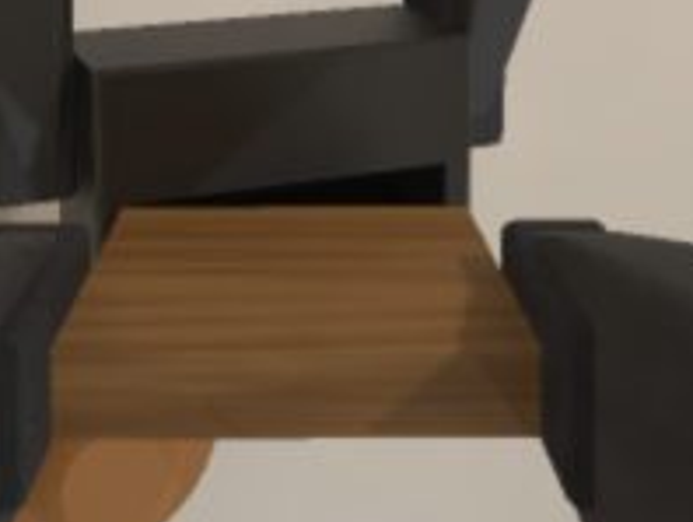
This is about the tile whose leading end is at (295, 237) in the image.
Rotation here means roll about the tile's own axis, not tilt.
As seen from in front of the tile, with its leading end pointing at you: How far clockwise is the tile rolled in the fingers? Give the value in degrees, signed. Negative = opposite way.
0
